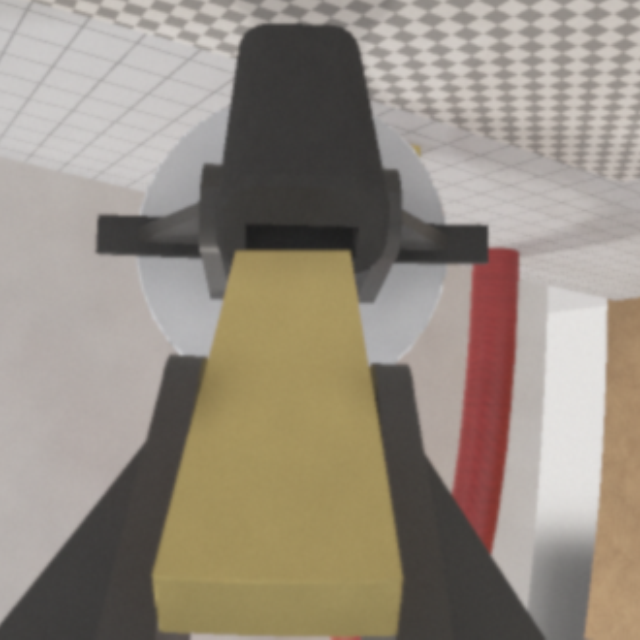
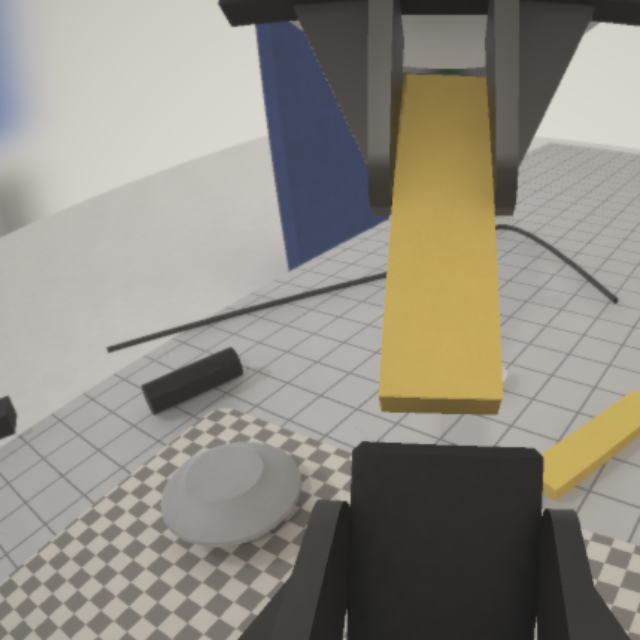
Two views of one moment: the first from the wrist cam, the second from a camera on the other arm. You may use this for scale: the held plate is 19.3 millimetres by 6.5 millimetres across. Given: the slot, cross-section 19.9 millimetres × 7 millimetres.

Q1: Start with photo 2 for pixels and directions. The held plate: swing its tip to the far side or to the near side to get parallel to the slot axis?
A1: far side
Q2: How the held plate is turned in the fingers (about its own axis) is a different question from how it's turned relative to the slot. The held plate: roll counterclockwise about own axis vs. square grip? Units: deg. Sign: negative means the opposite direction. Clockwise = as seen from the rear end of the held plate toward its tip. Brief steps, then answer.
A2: Across its tip, its midline runs from (379, 404) to (500, 407)
Square in the fingers, that would run from (379, 405) to (500, 406)
So it's rolled about 2° counterclockwise
Answer: 2
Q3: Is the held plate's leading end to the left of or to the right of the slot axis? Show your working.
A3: Tip at (440, 406), slot at (447, 444)
Gap along the axis ≈ 6.1 mm
Pushed straight in, it lands at (438, 444)
Its miss has a component of 9.4 px left
Scale that way ≈ 6.25 px/mm
Offset = 9.4 / 6.25 = 1.5 mm
Answer: left
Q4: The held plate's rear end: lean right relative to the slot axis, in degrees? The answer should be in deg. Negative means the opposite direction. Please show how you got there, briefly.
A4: Tip at (440, 406)
50 mm back along its center line: (443, 177)
If it were straight, that would be at (450, 124)
The difference has a component of 6.5 px left
At about 5.23 px/mm, that's 6.5 / 5.23 = 1.2 mm
Its rear end leans asin(1.2 / 50) = 1° that way, so its tip points right
Answer: -1
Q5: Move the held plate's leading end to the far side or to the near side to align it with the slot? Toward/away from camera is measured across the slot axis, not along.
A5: far side
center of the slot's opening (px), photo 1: (301, 241)
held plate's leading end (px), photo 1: (292, 268)
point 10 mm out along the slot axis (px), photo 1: (302, 277)
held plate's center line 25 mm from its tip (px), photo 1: (290, 327)
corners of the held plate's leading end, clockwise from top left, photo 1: (236, 250), (349, 250), (348, 286), (237, 286)
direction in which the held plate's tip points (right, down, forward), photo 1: [0.04, -0.23, 0.97]
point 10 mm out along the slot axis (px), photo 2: (450, 383)
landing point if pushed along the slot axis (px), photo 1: (292, 246)
